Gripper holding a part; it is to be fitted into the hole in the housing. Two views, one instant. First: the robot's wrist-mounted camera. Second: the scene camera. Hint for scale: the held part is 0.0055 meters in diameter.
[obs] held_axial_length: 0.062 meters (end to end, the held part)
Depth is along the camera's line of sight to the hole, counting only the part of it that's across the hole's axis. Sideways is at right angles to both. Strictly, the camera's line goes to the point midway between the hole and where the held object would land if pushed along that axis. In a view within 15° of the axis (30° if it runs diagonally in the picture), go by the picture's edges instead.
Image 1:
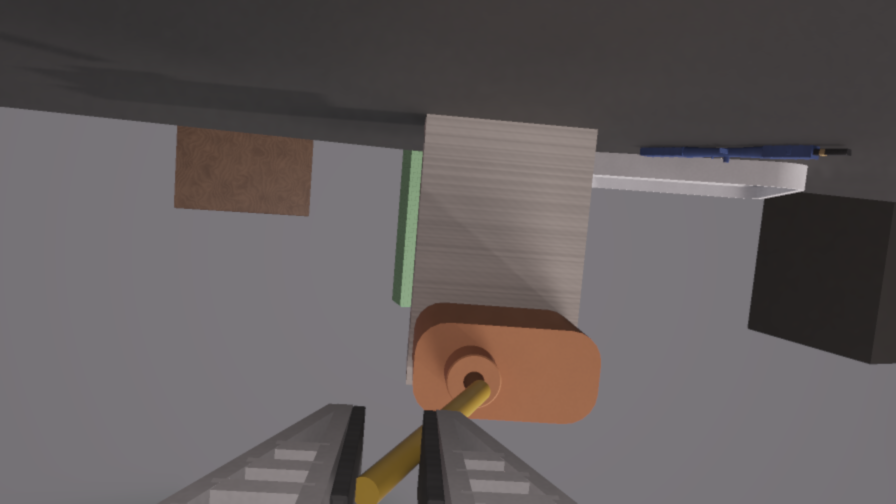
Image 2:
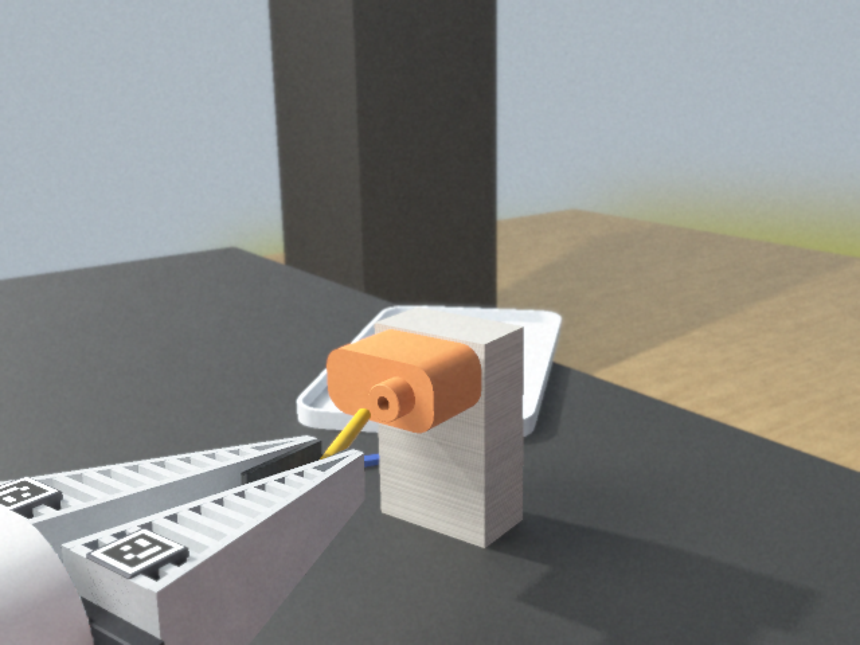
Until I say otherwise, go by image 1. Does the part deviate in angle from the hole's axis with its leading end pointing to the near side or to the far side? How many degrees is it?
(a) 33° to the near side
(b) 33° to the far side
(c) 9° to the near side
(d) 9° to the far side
d
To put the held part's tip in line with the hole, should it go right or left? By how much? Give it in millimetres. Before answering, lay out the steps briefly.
Leading end at [480, 390], hole at [473, 381]
Gap along the axis ≈ 10.9 mm
Pushed straight in, it lands at [476, 377]
Its miss has a component of 3.4 px right
Scale that way ≈ 3.57 px/mm
Offset = 3.4 / 3.57 = 1.0 mm
Answer: 1.0 mm left
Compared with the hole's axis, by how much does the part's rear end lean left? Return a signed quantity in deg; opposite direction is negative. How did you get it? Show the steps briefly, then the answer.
Leading end at [480, 390]
50 mm back along its center line: [396, 464]
If it were straight, that would be at [510, 477]
The difference has a component of 105.4 px left
At about 5.4 px/mm, that's 105.4 / 5.4 = 19.5 mm
Its rear end leans asin(19.5 / 50) = 23° that way, so its leading end points right
Answer: 23
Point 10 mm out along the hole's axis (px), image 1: [477, 393]
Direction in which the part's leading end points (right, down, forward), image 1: [0.36, -0.07, 0.93]
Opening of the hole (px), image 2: [383, 403]
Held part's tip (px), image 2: [364, 414]
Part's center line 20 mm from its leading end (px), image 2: [348, 434]
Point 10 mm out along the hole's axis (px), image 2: [366, 411]
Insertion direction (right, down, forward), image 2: [0.60, -0.23, 0.77]
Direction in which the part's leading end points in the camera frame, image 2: [0.21, -0.26, 0.94]
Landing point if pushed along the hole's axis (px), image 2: [382, 406]
